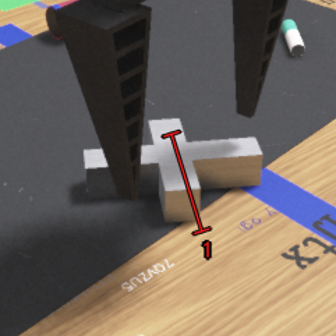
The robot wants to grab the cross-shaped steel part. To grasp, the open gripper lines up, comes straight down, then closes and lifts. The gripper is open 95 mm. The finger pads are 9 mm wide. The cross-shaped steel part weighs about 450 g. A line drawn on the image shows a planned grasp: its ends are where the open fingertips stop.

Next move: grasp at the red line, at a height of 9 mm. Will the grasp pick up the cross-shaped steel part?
Yes.
